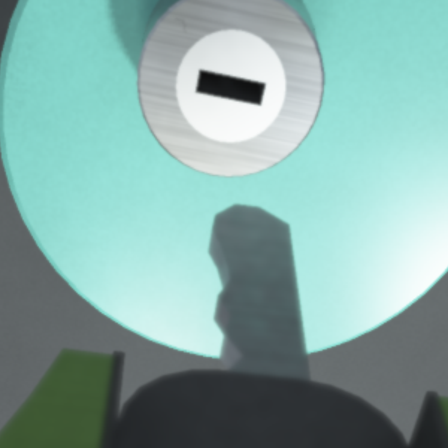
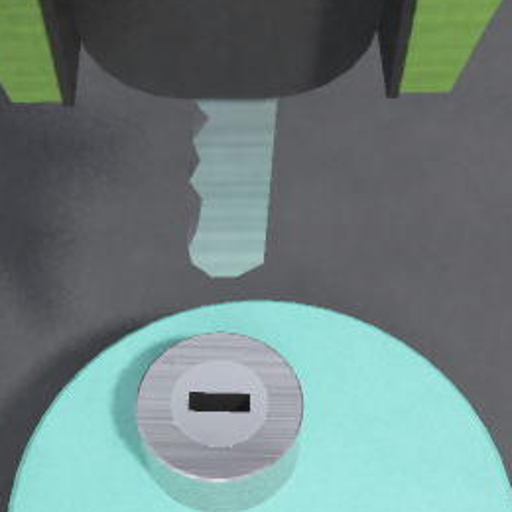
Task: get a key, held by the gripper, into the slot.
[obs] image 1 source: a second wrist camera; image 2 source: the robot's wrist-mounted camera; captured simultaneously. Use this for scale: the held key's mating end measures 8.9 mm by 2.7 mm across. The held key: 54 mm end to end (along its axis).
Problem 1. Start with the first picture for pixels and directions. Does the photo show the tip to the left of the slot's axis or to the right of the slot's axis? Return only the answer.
right

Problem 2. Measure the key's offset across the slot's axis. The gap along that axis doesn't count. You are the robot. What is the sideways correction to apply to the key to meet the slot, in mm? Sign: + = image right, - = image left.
-1.1 mm

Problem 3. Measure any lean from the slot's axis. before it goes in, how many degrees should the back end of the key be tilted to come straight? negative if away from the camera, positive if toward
+4°

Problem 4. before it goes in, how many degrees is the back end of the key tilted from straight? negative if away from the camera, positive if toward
-4°

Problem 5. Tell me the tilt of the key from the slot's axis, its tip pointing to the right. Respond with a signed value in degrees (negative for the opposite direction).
-1

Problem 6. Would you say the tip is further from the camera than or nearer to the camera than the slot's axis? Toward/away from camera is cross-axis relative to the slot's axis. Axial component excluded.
further

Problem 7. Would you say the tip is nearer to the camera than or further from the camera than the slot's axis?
further
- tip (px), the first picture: (245, 216)
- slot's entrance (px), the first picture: (230, 87)
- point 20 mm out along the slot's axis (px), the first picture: (232, 141)
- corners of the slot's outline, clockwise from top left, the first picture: (199, 68), (266, 82), (261, 106), (194, 92)
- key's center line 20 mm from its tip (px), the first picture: (252, 322)
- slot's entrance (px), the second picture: (219, 402)
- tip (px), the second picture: (223, 267)
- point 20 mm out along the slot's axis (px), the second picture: (215, 332)
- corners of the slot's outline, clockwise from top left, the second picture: (189, 392), (250, 393), (249, 412), (187, 411)
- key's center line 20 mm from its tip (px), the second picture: (225, 158)
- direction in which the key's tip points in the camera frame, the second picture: [0.00, 0.46, 0.89]
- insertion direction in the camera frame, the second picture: [0.03, 0.53, 0.85]
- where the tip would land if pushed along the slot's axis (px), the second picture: (228, 412)
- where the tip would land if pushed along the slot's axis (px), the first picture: (239, 101)
